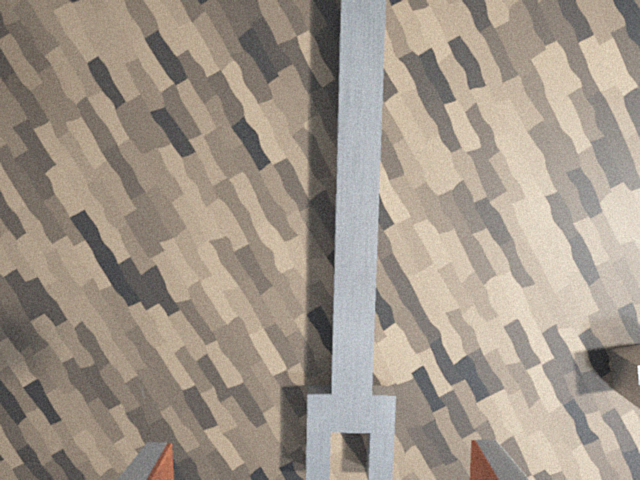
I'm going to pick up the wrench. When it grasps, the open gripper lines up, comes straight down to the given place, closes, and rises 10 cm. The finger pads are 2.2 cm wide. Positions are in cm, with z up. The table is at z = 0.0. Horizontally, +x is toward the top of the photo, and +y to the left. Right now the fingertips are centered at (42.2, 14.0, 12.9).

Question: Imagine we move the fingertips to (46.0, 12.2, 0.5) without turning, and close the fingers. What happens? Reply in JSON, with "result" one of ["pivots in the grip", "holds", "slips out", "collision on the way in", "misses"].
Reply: {"result": "holds"}

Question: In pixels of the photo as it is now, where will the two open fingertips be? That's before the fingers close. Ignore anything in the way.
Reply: (274, 267) and (434, 266)

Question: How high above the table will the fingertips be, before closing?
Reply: 0.5 cm
